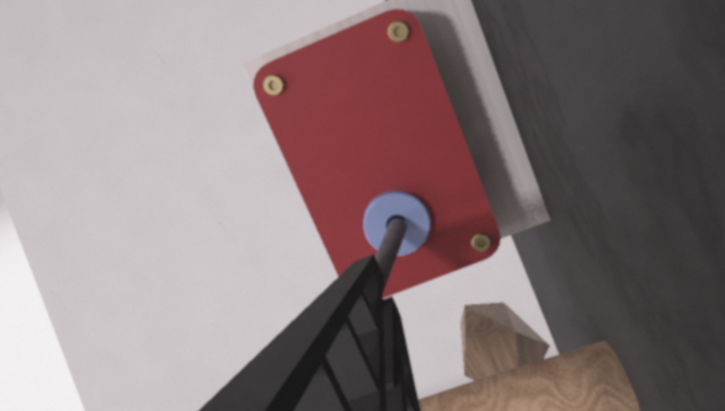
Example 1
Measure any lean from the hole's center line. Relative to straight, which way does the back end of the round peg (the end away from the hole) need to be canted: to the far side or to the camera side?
Camera side
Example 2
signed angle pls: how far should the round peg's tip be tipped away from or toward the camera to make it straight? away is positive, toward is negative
+11°
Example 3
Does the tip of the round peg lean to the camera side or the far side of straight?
It leans to the camera side, by 11°.
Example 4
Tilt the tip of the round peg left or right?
Left
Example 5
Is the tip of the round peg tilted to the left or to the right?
The tip is tilted to the right.
